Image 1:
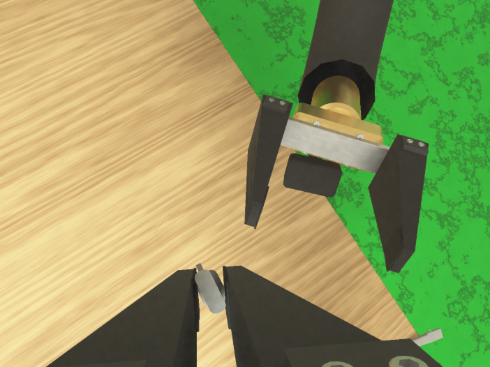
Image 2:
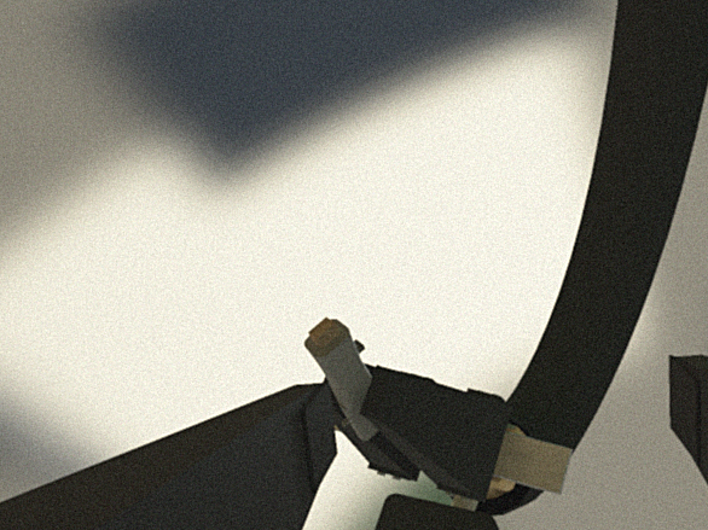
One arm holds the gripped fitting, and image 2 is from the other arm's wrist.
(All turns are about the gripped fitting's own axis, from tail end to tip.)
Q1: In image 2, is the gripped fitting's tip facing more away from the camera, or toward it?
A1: toward
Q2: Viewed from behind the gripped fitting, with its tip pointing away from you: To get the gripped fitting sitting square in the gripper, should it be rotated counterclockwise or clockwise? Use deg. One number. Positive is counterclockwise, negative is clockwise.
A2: -22
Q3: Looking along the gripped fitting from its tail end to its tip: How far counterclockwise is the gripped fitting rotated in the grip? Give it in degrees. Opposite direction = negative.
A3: 22
